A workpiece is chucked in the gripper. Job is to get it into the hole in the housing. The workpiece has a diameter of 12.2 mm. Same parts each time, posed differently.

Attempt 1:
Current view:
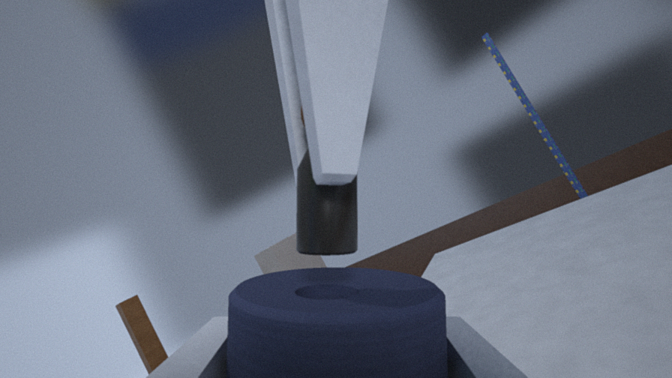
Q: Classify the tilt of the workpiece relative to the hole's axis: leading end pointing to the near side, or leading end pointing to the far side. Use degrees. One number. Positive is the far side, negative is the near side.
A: 0.0

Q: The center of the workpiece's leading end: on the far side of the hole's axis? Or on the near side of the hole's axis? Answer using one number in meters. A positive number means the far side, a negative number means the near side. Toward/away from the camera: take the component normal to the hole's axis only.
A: 0.0000

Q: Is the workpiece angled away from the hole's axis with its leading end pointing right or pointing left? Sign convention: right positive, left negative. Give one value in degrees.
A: 0.0
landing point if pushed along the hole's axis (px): (326, 291)

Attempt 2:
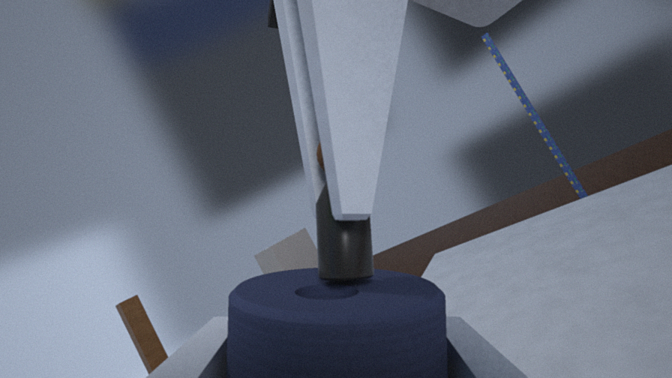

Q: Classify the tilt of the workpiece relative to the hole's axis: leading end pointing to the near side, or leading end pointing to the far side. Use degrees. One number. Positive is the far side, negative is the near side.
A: -6.2

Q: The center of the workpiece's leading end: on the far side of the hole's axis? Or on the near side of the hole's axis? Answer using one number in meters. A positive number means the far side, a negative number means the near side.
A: 0.0068

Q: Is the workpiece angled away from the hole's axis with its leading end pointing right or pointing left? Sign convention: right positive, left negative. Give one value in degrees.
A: 2.7
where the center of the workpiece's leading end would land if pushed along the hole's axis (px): (346, 283)

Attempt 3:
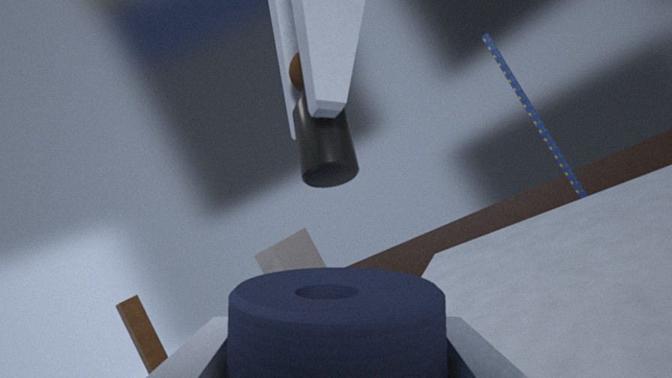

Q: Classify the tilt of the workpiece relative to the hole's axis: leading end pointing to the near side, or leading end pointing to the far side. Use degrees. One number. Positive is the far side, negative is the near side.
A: -17.5

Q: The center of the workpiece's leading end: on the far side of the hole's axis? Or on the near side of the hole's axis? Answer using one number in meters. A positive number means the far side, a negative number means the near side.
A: 0.0021

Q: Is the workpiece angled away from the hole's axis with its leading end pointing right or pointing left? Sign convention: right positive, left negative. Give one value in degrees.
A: 9.6
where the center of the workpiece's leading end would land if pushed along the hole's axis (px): (331, 288)

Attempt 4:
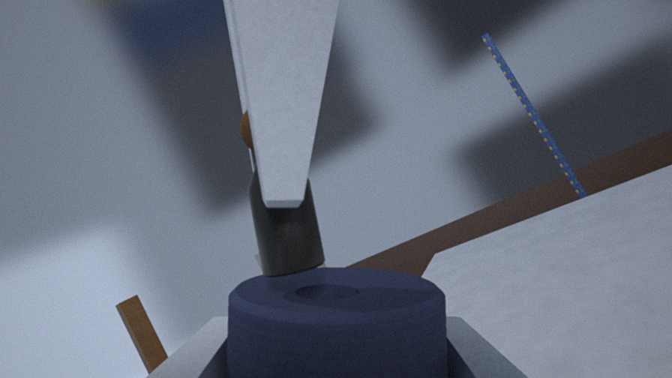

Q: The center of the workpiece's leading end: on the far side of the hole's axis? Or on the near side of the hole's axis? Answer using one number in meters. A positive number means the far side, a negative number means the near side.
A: -0.0009

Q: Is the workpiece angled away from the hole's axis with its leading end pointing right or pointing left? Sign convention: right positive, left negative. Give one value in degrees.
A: 11.3
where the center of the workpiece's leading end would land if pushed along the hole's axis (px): (294, 292)

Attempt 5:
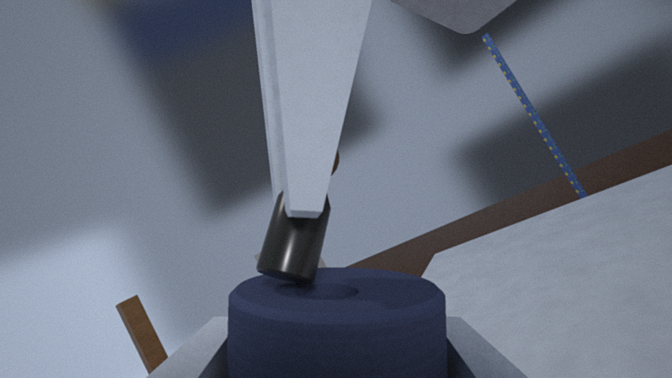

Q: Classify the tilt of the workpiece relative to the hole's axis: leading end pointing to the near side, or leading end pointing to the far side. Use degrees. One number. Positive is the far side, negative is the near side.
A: -17.4

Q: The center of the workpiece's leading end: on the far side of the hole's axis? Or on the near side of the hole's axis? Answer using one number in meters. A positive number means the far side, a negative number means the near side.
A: 0.0027

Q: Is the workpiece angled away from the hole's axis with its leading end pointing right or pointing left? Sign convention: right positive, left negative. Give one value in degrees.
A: -13.5
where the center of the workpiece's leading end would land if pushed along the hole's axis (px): (284, 289)

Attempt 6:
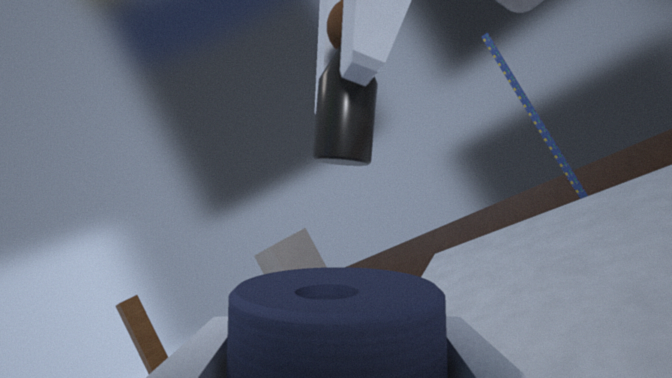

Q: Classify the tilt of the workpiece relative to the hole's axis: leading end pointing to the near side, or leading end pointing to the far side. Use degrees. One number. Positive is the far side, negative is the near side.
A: 3.6

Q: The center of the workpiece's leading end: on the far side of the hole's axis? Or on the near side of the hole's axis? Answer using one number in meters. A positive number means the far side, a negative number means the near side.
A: 0.0007

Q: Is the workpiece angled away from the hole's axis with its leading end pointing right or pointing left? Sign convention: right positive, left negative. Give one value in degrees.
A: -4.9
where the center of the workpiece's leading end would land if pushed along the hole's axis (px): (341, 290)

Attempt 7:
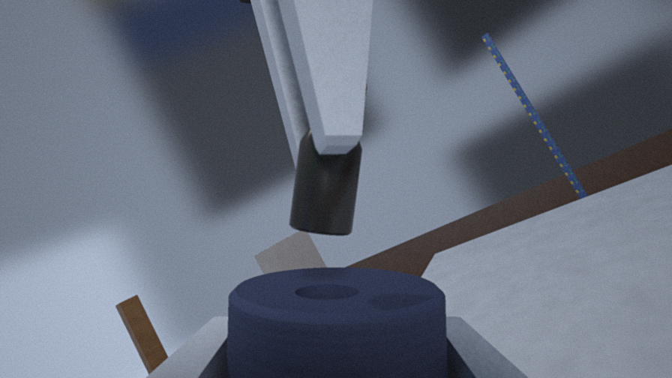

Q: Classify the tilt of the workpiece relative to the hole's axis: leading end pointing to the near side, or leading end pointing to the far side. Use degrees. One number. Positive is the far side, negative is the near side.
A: 4.1

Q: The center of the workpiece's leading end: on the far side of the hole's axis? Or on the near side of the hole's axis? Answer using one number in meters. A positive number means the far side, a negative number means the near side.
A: -0.0021

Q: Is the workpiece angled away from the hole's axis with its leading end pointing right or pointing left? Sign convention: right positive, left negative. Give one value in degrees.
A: -7.1
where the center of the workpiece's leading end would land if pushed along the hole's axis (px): (320, 293)

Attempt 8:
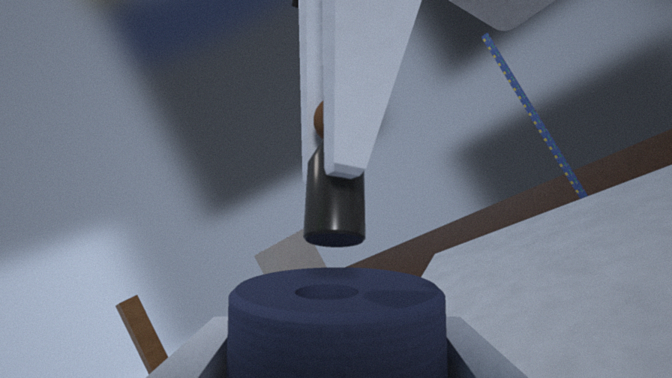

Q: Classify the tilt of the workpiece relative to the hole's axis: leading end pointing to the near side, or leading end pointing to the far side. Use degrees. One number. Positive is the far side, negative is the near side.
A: -18.9

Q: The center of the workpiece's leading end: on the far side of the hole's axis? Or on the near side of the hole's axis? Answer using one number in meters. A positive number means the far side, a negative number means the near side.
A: -0.0015

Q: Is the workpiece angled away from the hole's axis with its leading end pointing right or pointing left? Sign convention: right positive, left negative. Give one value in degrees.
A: -1.5
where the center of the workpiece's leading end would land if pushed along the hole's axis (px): (334, 293)
